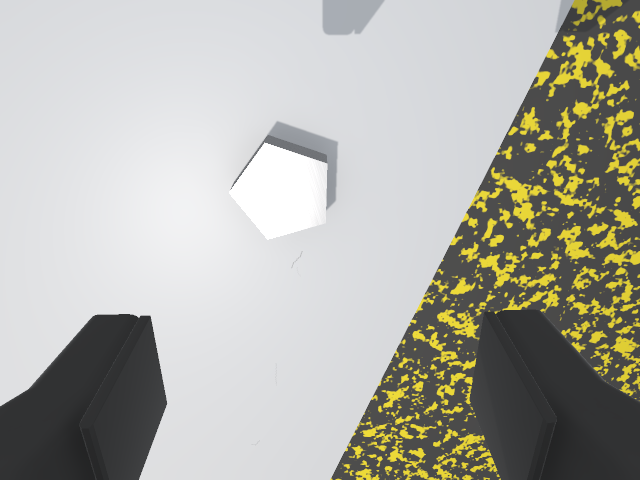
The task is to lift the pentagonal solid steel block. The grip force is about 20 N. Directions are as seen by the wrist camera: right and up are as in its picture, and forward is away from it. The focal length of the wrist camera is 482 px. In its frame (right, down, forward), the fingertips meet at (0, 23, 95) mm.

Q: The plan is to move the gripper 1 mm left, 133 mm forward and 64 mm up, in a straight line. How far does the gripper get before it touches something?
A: About 119 mm

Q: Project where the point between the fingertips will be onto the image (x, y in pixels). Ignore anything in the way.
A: (316, 154)
